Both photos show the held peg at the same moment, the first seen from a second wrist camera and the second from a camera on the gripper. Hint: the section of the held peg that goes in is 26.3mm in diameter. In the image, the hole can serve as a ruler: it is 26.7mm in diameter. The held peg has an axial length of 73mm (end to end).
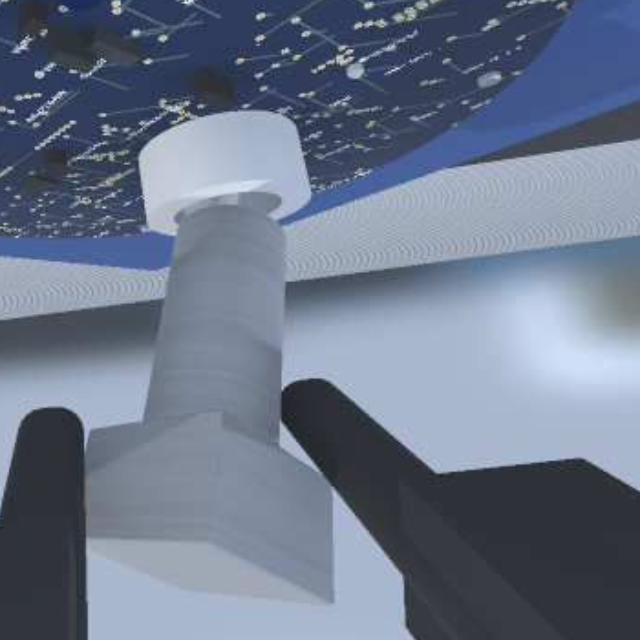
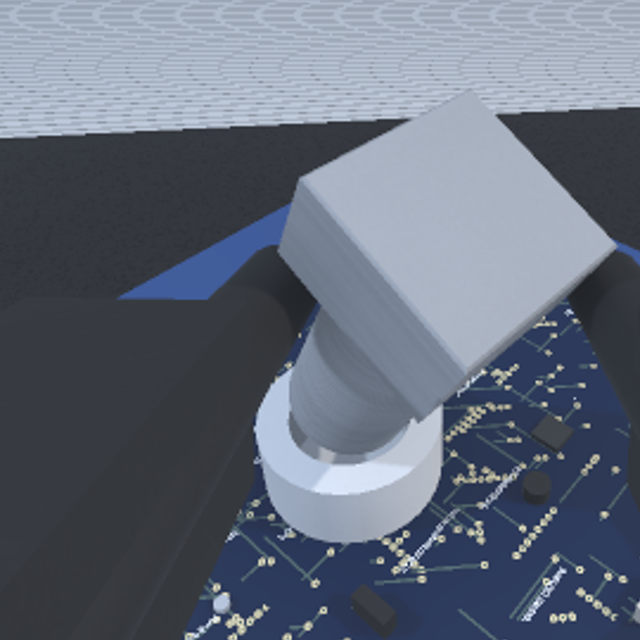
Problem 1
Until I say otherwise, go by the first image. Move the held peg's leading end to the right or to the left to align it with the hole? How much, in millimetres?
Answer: right, 0.6 mm
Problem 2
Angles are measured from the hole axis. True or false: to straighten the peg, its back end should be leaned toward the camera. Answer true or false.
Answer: false
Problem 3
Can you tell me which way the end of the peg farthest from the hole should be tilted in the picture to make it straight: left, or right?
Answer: Right
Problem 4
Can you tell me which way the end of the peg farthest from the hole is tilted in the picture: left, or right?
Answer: Left
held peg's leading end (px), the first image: (230,240)
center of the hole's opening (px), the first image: (227,211)
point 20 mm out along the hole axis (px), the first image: (241,289)
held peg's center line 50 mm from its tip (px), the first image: (208,439)
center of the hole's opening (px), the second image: (350,413)
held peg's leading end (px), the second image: (351,392)
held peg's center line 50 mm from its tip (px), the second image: (419,288)
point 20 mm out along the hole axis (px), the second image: (344,348)
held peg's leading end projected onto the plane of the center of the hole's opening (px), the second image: (353,416)
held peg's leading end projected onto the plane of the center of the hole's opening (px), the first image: (224,211)
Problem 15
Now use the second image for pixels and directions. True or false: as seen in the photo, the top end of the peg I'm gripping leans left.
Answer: False
